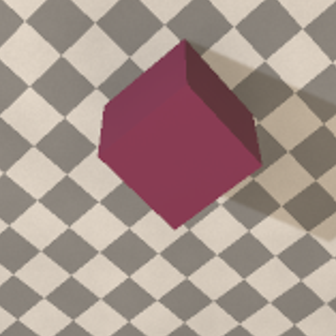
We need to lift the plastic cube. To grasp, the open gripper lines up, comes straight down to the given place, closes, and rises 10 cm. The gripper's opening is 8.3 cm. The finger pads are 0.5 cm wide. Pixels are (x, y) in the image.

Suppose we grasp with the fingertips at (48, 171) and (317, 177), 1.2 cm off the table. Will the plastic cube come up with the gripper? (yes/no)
no
